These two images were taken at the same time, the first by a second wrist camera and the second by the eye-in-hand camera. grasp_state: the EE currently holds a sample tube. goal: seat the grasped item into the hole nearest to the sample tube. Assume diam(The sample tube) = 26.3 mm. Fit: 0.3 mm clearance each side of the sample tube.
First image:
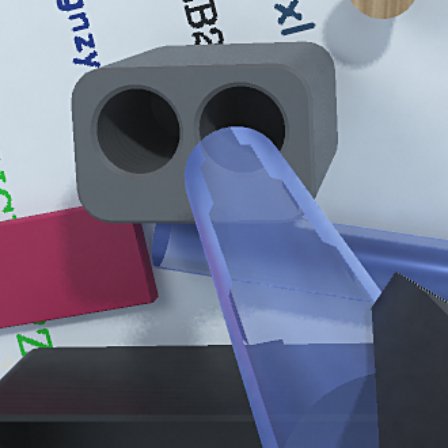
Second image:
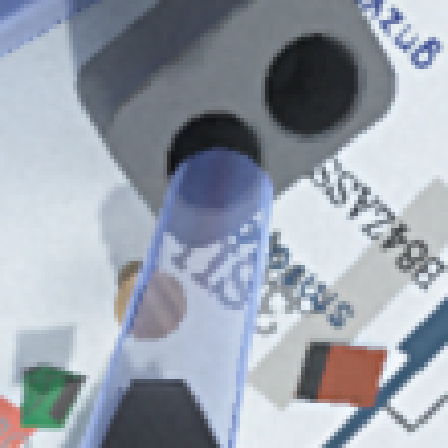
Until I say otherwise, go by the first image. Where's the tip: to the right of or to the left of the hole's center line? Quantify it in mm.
right, 5.9 mm
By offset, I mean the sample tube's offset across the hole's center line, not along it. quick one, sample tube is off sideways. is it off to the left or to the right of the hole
to the right
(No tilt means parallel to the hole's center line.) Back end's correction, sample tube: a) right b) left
b
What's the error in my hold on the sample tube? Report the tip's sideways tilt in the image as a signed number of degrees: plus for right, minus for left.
-20°
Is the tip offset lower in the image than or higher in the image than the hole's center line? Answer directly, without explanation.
lower
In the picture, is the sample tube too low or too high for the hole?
It's too low in the picture.
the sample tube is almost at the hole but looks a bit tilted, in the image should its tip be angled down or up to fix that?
its tip should be angled down.
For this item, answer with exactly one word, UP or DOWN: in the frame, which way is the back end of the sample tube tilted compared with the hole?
DOWN
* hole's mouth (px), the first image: (240, 130)
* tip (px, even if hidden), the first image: (233, 174)
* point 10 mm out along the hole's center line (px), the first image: (234, 136)
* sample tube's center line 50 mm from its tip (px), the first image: (266, 240)
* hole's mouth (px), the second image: (215, 162)
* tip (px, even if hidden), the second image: (220, 199)
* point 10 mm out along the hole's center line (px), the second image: (223, 170)
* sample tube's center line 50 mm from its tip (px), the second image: (197, 294)
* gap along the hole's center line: 39.0 mm
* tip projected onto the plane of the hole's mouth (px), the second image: (189, 161)
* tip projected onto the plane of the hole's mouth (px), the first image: (259, 144)
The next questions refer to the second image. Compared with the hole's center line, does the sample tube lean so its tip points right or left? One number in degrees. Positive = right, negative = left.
+18
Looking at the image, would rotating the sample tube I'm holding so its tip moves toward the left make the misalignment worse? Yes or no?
No
